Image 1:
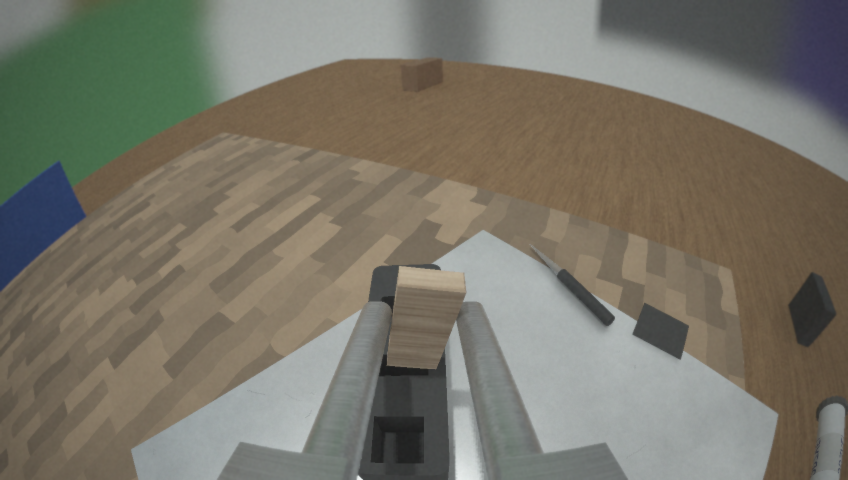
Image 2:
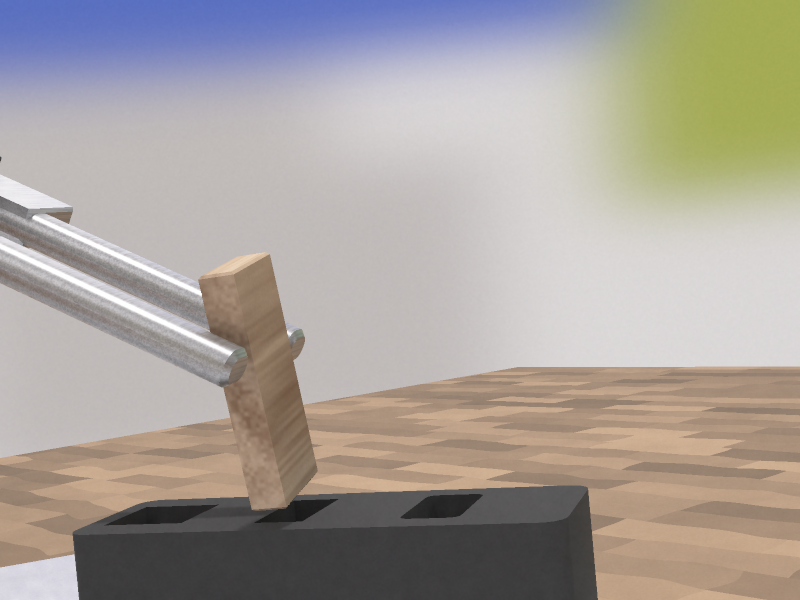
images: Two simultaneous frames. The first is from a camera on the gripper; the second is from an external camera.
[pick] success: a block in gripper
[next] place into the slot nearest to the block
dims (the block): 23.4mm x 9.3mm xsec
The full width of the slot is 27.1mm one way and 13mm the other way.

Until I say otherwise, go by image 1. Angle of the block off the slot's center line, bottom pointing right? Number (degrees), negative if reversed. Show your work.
Bottom at (411, 359)
50 mm back along its center line: (428, 296)
If it were straight, that would be at (401, 290)
The difference has a component of 24.8 px right
At about 2.72 px/mm, that's 24.8 / 2.72 = 9.1 mm
Its top leans asin(9.1 / 50) = 10° that way, so its bottom points left
So: -10

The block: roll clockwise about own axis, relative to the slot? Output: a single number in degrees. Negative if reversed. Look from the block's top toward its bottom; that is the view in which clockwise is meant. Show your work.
Across its bottom, its midline runs from (388, 357) to (434, 361)
Matched to the slot, that would run from (388, 357) to (434, 361)
So it's rolled about 0°
So: 0

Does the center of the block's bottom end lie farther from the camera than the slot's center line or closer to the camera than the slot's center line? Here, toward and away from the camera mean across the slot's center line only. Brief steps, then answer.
Image 1: bottom at (411, 359), slot at (401, 365)
Image 2: bottom at (286, 492), slot at (297, 510)
Let g be the gap along the axis, d the offset away from image 1's camera, and s the offset to the right in image 1
s ≈ 5.5 mm
In image 1 it looks 1.7 mm out along the axis: 0.51 g + 0.86 d - 0.03 s = 1.7
In image 2 it looks 4.8 mm out along the axis: 0.98 g - 0.04 d - 0.18 s = 4.8
Solving: g = 5.9 mm, d = -1.3 mm
So: Closer

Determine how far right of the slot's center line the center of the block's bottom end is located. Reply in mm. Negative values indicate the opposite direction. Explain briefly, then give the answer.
Bottom at (411, 359), slot at (401, 365)
Gap along the axis ≈ 5.9 mm
Pushed straight in, it lands at (412, 365)
Its miss has a component of 11.1 px right
Scale that way ≈ 2.03 px/mm
Offset = 11.1 / 2.03 = 5.5 mm
So: 5.5
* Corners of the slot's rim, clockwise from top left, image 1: (375, 354), (428, 353), (428, 376), (373, 376)
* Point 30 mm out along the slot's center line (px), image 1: (394, 330)
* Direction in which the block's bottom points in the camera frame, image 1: [-0.15, 0.74, 0.66]
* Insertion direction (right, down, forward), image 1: [0.05, 0.78, 0.63]
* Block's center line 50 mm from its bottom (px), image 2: (243, 303)
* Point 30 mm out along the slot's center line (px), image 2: (287, 395)
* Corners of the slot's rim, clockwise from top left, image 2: (253, 522), (294, 500), (339, 498), (301, 521)
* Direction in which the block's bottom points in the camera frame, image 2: [0.19, 0.96, 0.19]
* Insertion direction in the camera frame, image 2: [0.09, 1.00, 0.02]
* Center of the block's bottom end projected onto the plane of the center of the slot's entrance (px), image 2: (288, 515)
